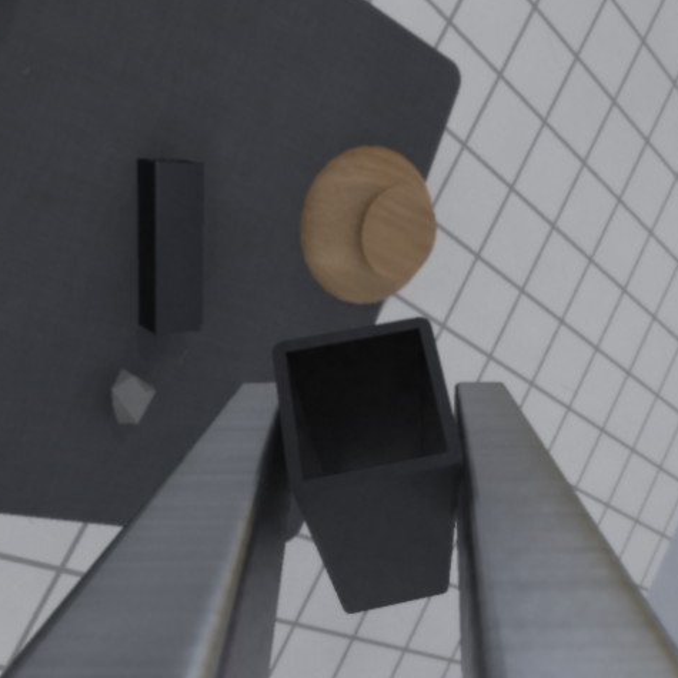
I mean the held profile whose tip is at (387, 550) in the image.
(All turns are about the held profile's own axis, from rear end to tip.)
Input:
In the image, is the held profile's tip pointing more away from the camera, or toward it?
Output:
Away

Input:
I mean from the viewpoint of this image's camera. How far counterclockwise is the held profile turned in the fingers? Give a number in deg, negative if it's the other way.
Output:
11.5

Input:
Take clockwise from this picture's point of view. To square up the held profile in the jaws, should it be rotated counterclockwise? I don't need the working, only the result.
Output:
No
